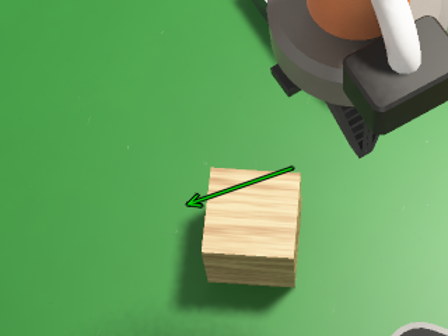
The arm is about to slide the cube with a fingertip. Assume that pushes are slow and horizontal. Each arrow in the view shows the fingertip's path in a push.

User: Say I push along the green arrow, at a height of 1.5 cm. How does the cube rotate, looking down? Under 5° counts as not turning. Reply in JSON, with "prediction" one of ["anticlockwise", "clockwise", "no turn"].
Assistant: {"prediction": "anticlockwise"}
